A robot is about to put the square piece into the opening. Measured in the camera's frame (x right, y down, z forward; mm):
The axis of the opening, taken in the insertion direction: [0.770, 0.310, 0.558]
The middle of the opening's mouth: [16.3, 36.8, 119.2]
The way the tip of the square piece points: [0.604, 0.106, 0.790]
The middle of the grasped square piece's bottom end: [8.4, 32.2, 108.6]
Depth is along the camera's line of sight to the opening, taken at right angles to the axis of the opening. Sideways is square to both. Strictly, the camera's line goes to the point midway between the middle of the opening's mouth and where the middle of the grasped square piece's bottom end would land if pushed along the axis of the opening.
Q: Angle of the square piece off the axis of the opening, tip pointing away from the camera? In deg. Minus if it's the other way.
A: 16
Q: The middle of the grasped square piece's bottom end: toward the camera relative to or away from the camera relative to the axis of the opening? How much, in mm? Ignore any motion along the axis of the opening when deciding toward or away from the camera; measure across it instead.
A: toward, 4 mm
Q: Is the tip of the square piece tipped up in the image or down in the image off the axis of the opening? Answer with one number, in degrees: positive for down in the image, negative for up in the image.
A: -13
